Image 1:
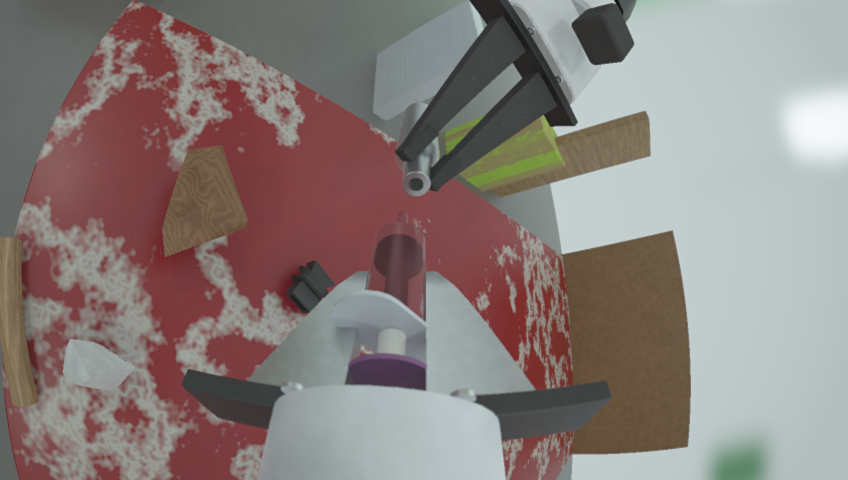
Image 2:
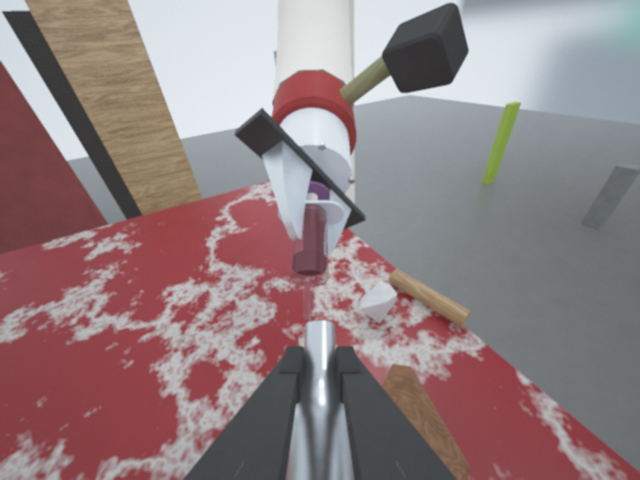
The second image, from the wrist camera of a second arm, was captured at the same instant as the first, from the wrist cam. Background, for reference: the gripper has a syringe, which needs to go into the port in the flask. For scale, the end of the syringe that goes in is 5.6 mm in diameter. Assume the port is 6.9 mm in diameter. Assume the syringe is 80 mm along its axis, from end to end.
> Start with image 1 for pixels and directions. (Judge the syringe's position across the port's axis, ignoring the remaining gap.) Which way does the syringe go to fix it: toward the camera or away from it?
Toward the camera, 12.0 mm.
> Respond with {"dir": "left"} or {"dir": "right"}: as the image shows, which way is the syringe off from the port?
{"dir": "left"}
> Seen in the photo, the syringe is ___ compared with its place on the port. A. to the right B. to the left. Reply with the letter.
B
